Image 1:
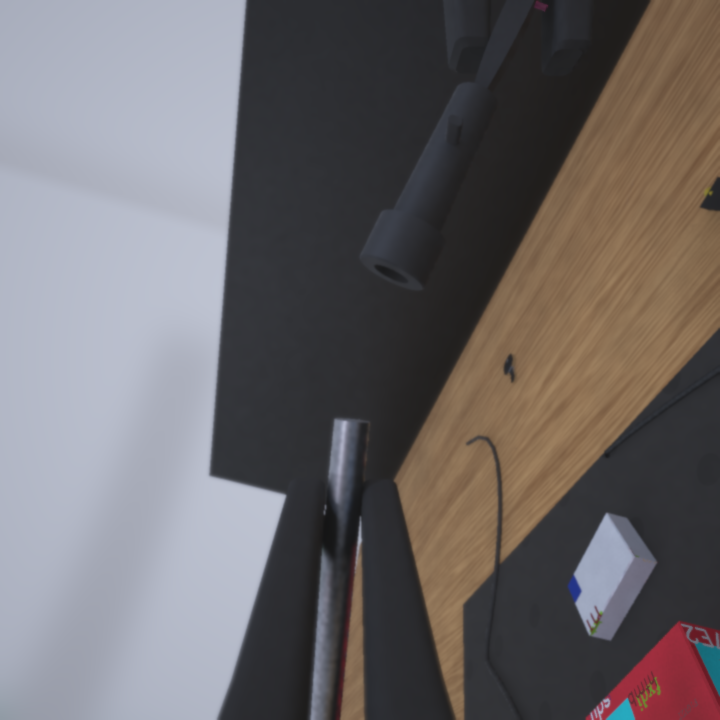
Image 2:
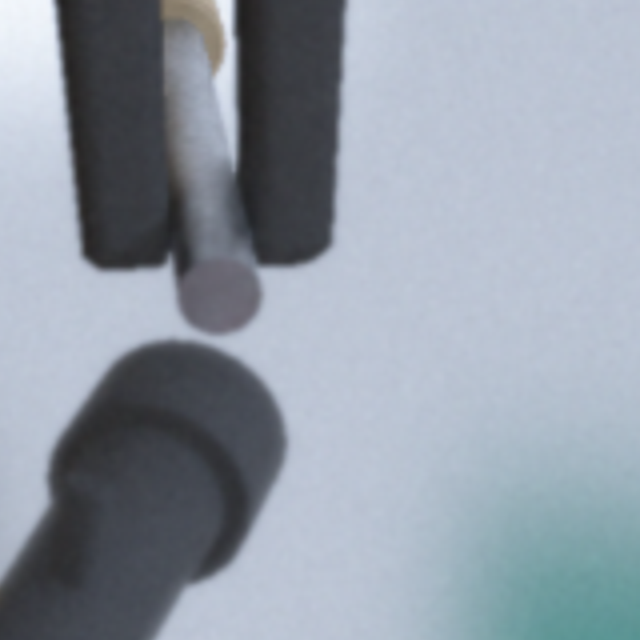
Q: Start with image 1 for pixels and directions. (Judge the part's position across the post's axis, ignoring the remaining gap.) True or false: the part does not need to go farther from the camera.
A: False
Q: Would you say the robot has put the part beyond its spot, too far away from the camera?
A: No
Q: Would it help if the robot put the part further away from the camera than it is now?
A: Yes
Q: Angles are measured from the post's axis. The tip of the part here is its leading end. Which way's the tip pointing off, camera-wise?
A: Toward the camera.
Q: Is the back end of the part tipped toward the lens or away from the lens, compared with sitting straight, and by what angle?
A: Away from the lens, 3°
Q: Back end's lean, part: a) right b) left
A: a
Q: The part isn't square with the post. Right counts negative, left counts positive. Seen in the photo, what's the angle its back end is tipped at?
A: -20°
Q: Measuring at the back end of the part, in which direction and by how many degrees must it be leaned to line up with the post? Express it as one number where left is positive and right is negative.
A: +20°
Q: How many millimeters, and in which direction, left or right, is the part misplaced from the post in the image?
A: 4.0 mm, right
